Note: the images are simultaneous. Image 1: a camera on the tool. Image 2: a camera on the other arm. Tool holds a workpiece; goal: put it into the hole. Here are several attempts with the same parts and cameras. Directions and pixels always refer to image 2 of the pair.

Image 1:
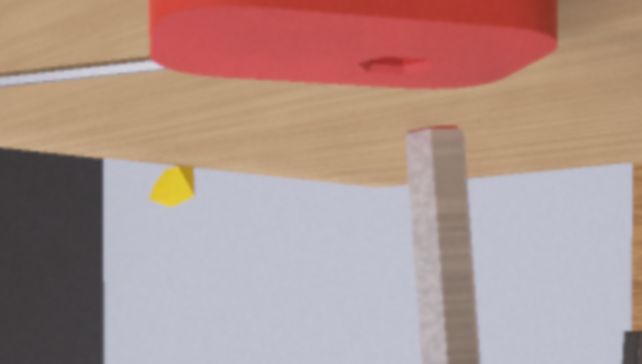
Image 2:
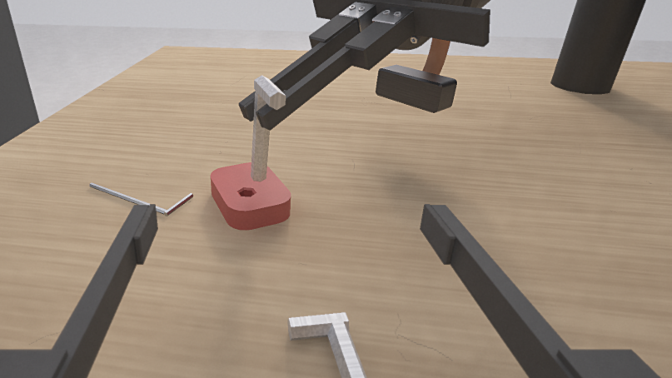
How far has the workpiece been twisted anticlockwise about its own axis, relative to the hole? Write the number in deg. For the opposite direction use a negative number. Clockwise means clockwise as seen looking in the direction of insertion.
-3
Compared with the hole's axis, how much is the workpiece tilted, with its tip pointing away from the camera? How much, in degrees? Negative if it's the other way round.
3
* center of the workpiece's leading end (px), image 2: (258, 178)
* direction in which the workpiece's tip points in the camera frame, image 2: [-0.05, 0.85, 0.52]
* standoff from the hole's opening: 11 mm

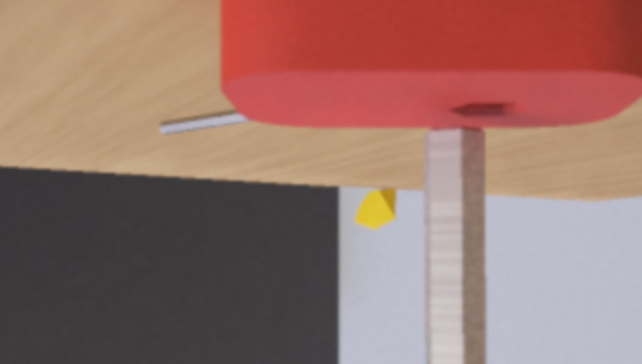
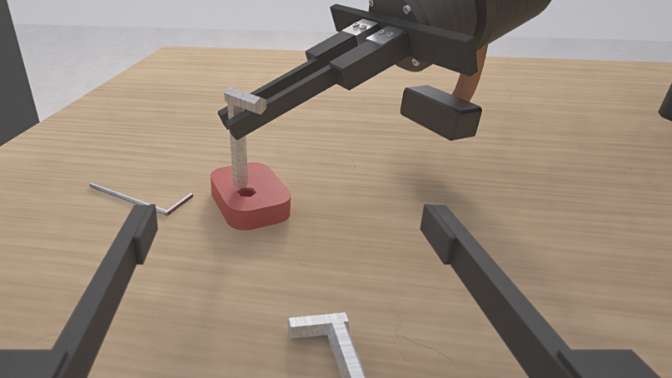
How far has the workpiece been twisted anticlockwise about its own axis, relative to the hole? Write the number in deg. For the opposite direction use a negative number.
22
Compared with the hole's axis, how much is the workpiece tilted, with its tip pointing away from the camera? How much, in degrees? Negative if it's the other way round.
1
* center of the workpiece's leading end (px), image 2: (240, 185)
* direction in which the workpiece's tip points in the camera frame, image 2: [0.03, 0.87, 0.50]
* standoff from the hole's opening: 3 mm

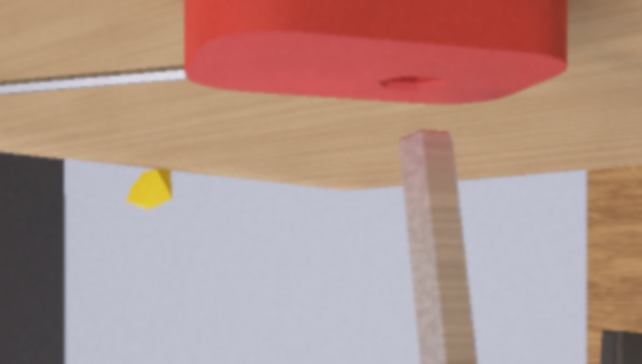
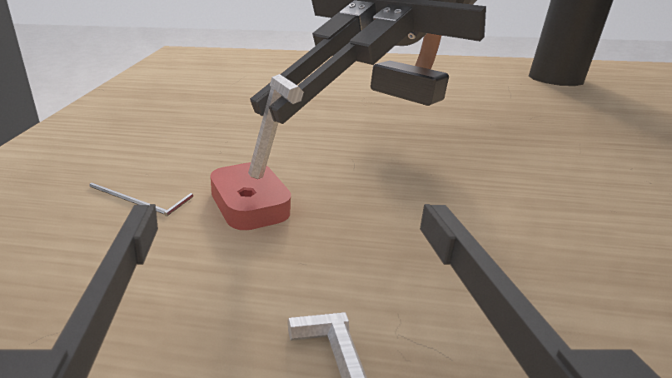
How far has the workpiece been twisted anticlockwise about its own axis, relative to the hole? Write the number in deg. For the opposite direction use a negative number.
-1
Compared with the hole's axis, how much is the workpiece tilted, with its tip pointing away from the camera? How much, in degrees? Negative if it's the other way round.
-6
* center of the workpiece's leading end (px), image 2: (255, 176)
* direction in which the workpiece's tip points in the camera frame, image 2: [-0.25, 0.89, 0.38]
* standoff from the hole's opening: 10 mm

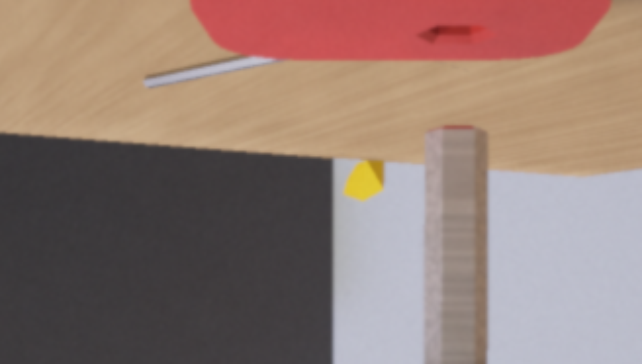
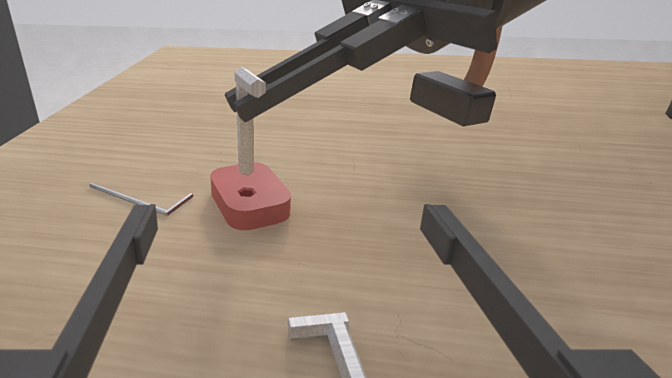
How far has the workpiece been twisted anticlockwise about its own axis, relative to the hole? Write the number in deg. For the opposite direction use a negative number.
0
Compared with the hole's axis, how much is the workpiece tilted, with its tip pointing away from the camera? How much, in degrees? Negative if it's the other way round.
0
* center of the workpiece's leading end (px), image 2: (246, 172)
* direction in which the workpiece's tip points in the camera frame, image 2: [0.00, 0.88, 0.48]
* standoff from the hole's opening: 15 mm
